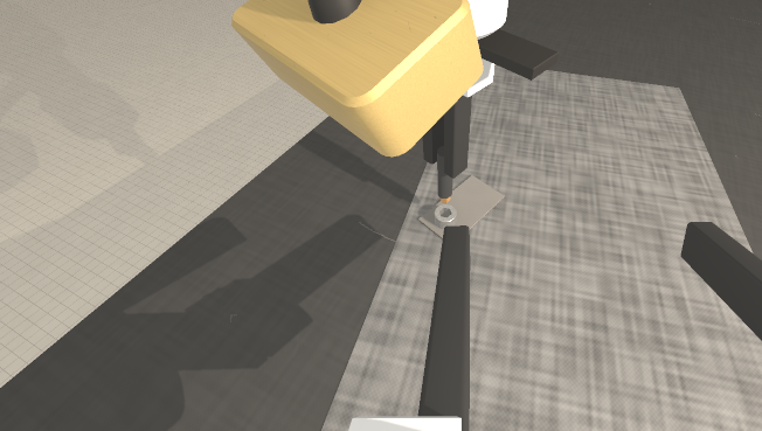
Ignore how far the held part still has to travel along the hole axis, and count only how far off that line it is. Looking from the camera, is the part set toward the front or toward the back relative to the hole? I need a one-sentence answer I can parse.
It is set toward the back.
